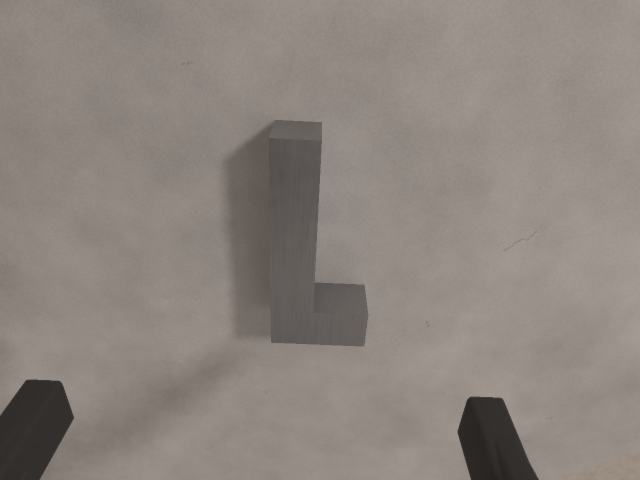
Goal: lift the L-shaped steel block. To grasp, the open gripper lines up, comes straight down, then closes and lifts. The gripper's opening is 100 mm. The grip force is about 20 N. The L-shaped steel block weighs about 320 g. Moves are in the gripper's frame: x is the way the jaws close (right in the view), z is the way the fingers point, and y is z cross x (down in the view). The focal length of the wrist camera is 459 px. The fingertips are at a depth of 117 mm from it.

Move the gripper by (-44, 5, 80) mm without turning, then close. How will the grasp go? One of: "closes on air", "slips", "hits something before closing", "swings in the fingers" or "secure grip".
hits something before closing

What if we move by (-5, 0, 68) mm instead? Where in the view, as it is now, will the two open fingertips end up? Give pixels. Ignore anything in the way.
(141, 255) and (402, 266)

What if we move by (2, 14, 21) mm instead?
(119, 374) and (441, 386)
